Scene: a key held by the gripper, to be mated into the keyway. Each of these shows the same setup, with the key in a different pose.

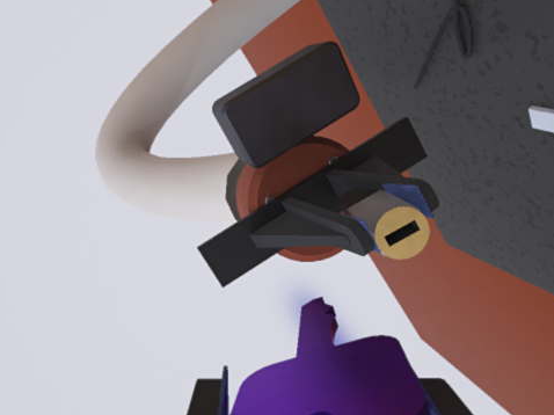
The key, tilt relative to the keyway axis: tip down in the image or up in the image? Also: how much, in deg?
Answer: Down, 5.6 degrees
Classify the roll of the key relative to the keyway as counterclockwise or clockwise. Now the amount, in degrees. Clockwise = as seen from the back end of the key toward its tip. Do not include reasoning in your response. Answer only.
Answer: Clockwise, 10.4 degrees
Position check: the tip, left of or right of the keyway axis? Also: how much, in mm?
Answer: Left, 22.3 mm
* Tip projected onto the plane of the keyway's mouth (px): [314, 288]

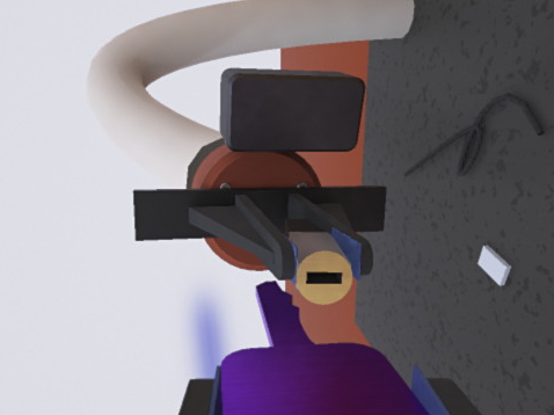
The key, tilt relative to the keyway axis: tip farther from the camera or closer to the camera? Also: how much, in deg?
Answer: Closer, 2.1 degrees
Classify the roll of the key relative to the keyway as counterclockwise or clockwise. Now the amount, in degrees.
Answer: Counterclockwise, 0.9 degrees
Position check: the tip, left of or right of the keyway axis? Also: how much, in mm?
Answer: Left, 13.3 mm
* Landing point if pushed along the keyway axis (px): [270, 281]

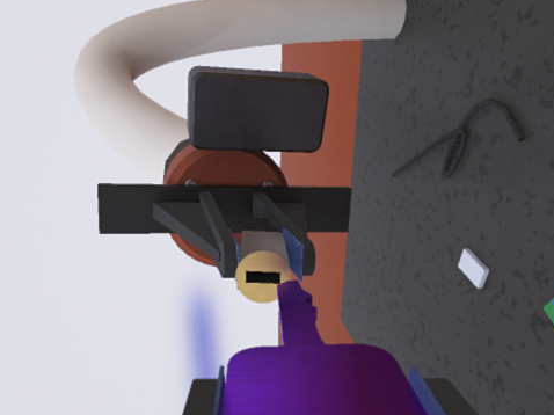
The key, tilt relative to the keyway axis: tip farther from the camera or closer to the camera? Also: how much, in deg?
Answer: 0.0 degrees
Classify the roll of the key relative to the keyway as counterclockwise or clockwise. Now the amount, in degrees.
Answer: Counterclockwise, 4.4 degrees
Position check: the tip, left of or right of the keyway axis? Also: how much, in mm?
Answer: Right, 7.3 mm
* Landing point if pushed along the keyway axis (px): [291, 277]

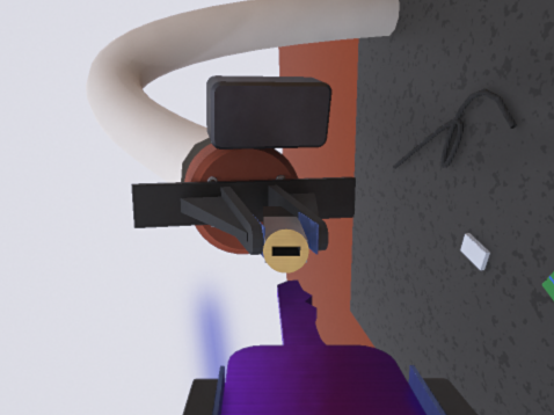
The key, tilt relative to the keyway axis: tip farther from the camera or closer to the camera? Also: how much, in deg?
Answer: 0.0 degrees
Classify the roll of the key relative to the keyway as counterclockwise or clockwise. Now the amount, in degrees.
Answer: 0.0 degrees
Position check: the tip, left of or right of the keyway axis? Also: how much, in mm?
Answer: 0.0 mm
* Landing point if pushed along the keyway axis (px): [285, 251]

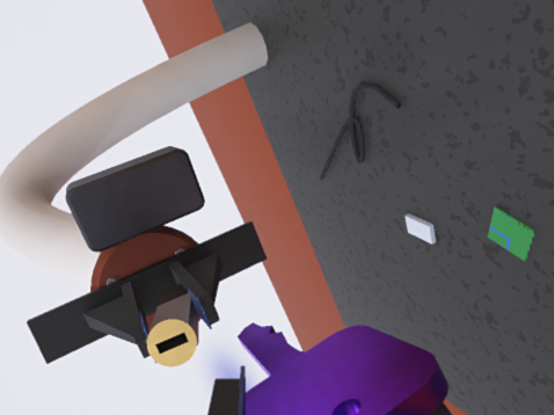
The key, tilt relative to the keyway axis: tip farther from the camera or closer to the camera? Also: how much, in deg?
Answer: Farther, 6.8 degrees
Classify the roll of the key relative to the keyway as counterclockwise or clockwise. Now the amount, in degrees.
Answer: Counterclockwise, 6.0 degrees
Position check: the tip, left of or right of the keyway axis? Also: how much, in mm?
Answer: Right, 21.0 mm
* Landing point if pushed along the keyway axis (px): [243, 305]

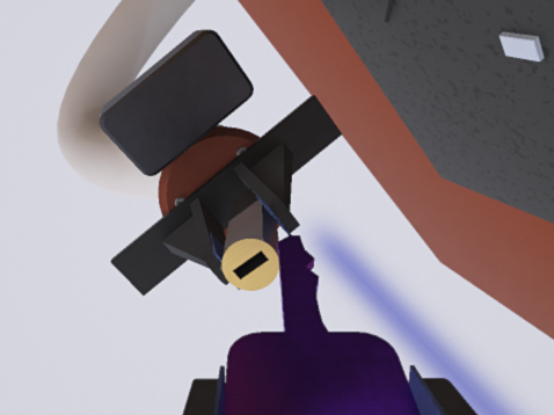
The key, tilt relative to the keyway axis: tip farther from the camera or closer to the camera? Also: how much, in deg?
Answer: Closer, 8.1 degrees
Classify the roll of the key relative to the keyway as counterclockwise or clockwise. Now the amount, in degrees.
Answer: Clockwise, 37.3 degrees
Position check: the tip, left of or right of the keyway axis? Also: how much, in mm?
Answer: Right, 11.0 mm
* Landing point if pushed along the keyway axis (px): [294, 236]
